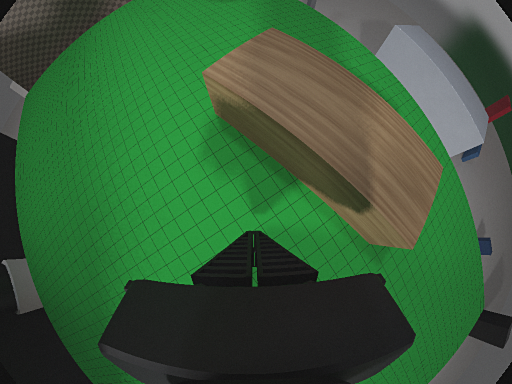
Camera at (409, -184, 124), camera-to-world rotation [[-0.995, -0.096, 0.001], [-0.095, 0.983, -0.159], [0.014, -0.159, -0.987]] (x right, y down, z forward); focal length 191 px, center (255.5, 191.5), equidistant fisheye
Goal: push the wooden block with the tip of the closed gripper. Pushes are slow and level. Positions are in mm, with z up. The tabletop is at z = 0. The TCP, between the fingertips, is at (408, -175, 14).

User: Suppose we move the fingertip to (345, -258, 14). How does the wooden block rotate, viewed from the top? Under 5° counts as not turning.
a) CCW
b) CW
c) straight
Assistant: a
